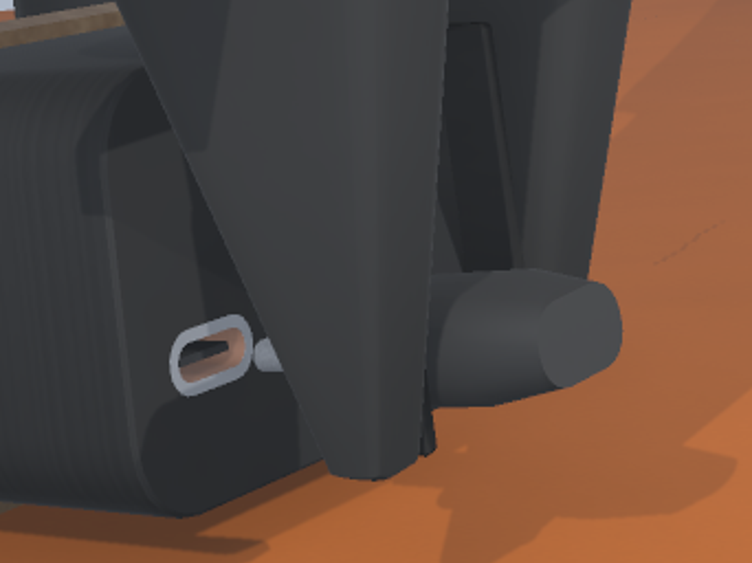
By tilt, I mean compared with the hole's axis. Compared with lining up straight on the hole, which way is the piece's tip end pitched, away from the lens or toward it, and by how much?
Away from the lens, 8°

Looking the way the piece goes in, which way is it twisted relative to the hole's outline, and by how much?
Counterclockwise, 5°

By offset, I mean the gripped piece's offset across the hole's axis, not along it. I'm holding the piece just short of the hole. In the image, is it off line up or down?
up

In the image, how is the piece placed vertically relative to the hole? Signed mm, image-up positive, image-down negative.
+1.0 mm

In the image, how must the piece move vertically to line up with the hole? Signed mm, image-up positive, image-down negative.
-1.0 mm

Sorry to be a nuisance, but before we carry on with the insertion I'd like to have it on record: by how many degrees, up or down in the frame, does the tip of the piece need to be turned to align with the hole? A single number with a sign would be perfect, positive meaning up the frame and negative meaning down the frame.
+3°

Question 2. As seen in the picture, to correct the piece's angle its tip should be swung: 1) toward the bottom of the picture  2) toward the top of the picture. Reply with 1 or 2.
2
